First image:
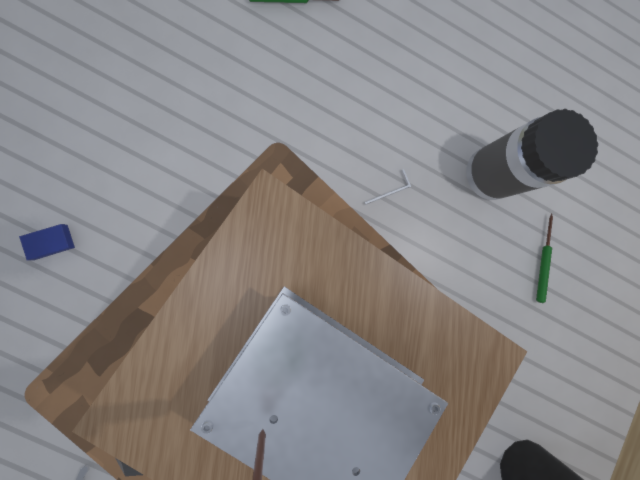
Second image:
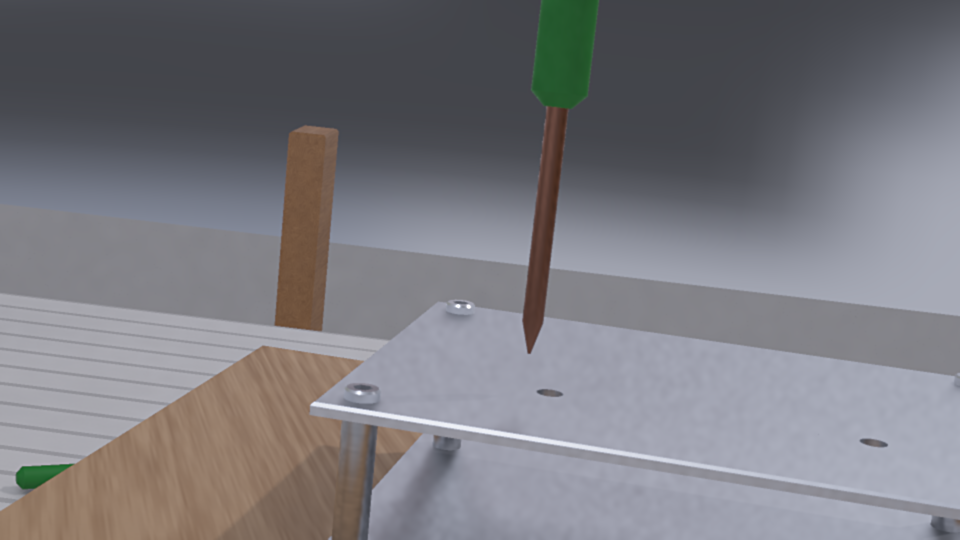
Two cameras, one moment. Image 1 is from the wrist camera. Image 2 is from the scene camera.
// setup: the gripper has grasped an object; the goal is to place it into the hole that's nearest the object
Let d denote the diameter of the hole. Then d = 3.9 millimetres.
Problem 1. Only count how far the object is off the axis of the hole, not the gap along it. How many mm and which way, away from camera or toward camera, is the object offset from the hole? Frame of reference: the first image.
1 mm away from the camera.

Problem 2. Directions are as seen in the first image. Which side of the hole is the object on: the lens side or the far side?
the far side

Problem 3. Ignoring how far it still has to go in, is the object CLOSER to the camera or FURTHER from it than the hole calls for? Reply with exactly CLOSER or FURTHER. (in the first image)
FURTHER

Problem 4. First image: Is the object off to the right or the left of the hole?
It's off to the left.

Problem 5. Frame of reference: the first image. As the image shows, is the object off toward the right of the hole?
No

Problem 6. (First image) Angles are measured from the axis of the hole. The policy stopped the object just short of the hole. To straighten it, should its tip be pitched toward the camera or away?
Its tip should be pitched toward the camera.

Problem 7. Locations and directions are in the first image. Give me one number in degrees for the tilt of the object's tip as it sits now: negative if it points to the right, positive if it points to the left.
+2°

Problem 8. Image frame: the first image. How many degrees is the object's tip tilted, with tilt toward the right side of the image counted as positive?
-2°
